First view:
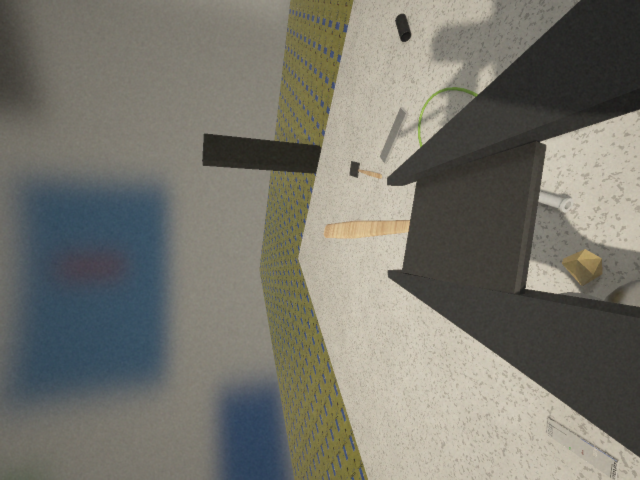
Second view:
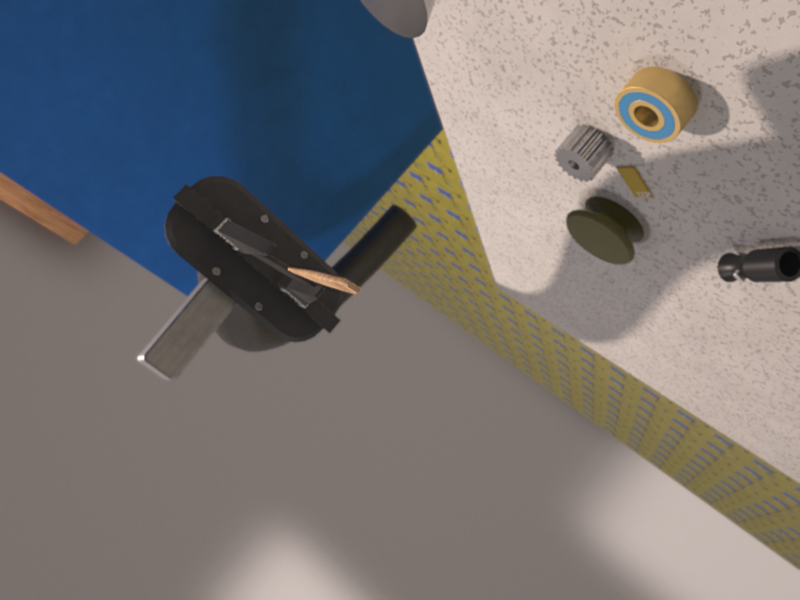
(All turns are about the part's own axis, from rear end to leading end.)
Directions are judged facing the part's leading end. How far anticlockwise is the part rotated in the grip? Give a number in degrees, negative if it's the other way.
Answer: +11
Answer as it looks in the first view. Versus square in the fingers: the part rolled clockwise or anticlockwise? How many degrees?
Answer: Clockwise, 11°
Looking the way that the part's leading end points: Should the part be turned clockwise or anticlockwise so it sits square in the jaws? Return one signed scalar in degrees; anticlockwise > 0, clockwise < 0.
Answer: +11
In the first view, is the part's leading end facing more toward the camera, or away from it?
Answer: Away
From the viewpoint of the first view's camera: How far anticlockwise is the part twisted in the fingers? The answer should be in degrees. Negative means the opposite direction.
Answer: -11
